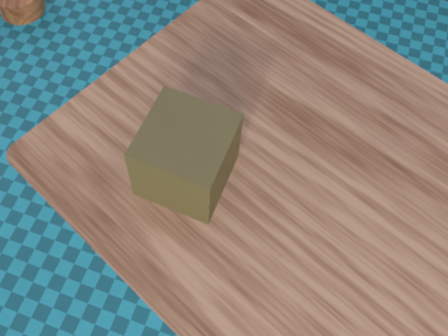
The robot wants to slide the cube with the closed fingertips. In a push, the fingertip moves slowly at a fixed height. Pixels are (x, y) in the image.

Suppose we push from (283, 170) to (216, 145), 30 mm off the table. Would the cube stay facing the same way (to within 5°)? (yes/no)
no
